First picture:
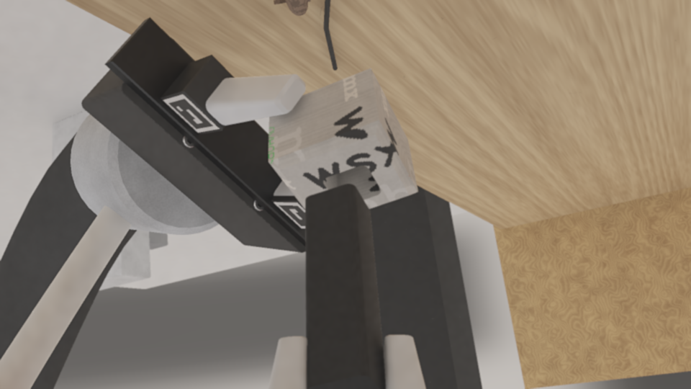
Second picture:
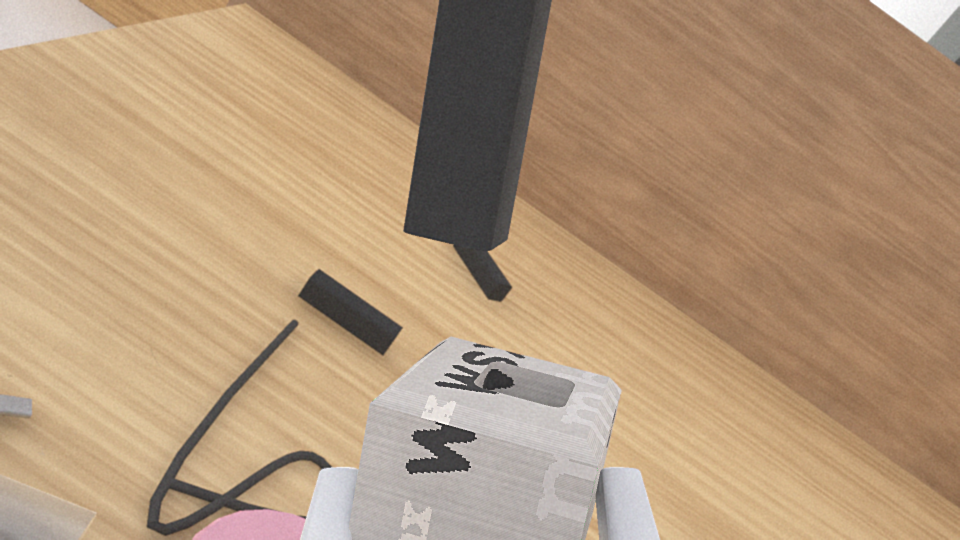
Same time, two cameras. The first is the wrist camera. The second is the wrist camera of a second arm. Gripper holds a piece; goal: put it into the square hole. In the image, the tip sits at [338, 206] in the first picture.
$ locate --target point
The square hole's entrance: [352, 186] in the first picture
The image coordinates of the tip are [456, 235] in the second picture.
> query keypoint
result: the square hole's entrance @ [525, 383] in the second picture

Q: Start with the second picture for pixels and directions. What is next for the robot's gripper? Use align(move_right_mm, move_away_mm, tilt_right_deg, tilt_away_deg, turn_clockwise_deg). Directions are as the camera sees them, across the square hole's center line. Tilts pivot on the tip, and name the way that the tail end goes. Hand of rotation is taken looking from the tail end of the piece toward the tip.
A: align(13.4, -3.3, 1, 1, -1)

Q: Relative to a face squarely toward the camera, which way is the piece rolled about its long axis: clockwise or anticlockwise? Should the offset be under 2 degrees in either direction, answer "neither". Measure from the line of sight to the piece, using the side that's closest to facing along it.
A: Clockwise

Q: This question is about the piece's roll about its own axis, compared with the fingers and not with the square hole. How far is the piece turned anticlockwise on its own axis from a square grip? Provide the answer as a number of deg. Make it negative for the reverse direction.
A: +22
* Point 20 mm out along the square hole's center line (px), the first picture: [358, 245]
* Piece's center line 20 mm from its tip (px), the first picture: [341, 276]
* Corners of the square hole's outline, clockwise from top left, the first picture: [320, 179], [365, 163], [383, 193], [340, 207]
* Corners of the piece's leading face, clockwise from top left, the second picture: [399, 232], [429, 219], [510, 238], [487, 252]
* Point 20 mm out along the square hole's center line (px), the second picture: [554, 245]
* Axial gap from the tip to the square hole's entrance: 18 mm
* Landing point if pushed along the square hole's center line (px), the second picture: [434, 357]
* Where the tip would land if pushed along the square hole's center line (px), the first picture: [333, 152]

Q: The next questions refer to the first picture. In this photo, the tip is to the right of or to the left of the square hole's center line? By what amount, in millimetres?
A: 4 mm left

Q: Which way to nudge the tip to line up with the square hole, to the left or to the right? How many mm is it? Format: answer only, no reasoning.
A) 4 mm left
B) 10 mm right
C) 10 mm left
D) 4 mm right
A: D
